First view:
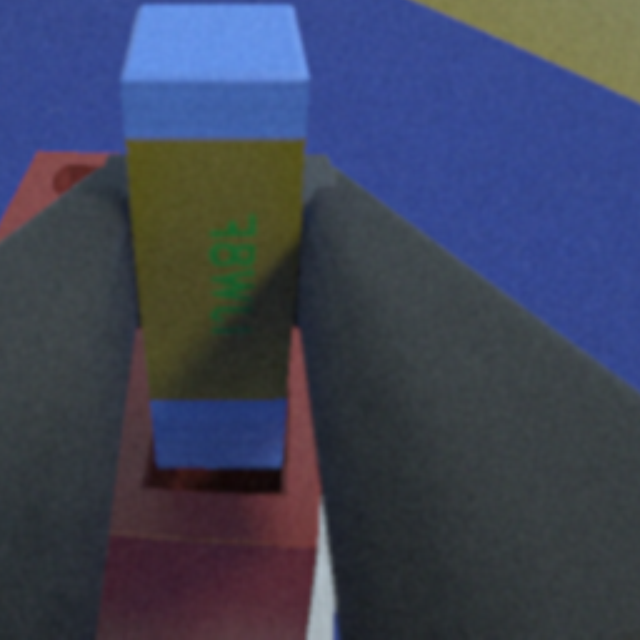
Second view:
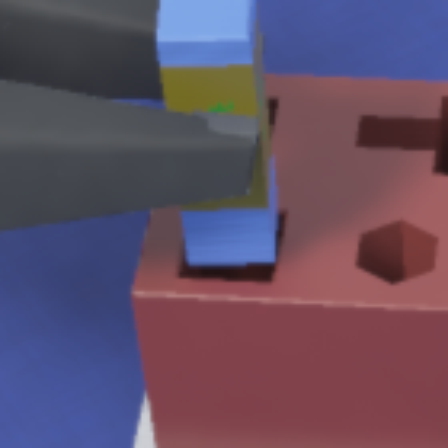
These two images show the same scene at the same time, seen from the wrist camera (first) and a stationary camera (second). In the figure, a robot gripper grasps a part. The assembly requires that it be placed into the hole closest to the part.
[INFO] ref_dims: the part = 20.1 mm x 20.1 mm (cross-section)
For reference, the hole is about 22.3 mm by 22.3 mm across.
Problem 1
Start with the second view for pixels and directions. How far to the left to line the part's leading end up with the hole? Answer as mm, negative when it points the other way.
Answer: +0.7

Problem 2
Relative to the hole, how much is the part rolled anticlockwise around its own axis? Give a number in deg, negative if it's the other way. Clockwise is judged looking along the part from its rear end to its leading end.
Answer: +5

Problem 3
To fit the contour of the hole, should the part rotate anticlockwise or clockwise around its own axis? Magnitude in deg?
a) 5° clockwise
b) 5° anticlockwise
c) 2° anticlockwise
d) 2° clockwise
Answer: a

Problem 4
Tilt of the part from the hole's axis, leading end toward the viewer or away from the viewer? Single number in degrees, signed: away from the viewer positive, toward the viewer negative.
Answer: +2

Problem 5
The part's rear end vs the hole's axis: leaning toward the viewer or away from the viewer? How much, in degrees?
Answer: 2° toward

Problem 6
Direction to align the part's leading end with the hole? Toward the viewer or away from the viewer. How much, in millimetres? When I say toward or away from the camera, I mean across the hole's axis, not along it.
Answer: 0.2 mm away
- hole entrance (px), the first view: (219, 437)
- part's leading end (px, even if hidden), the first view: (219, 423)
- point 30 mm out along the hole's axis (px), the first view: (211, 322)
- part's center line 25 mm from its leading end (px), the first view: (218, 326)
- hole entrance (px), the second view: (231, 243)
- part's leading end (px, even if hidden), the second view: (233, 233)
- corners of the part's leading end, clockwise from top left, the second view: (196, 205), (274, 204), (271, 262), (192, 263)
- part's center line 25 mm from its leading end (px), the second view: (224, 160)
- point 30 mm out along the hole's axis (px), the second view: (221, 152)
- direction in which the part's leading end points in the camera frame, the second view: [0.05, 0.64, 0.77]
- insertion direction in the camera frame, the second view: [0.05, 0.67, 0.74]
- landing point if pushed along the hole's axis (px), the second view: (234, 244)
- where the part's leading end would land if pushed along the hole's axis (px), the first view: (220, 434)

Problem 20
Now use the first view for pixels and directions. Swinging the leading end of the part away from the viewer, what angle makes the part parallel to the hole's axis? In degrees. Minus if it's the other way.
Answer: 0
